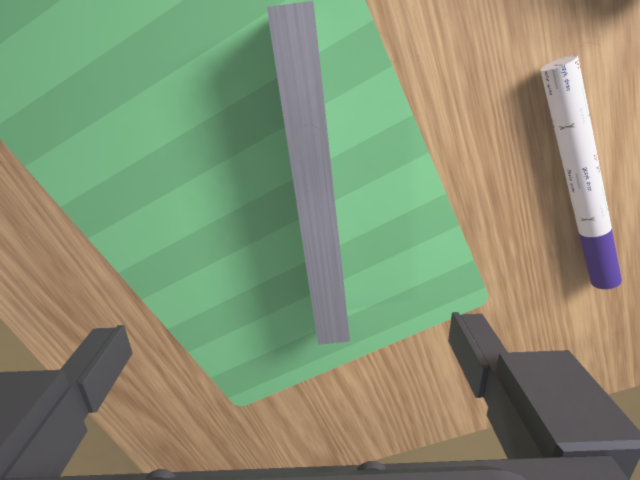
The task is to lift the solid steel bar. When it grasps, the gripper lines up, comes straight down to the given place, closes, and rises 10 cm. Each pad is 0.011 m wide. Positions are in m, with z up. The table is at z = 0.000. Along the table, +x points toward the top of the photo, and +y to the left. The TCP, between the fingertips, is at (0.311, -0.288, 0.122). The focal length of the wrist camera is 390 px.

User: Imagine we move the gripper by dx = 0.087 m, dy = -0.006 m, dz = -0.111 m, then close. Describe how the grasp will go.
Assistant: It swings in the fingers, since they grip too far from its center of mass.

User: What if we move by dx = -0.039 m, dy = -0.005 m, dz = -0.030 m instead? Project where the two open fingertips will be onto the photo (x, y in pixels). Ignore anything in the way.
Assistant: (192, 368) and (425, 359)

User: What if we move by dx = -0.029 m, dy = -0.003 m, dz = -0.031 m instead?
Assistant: (184, 346) and (421, 337)
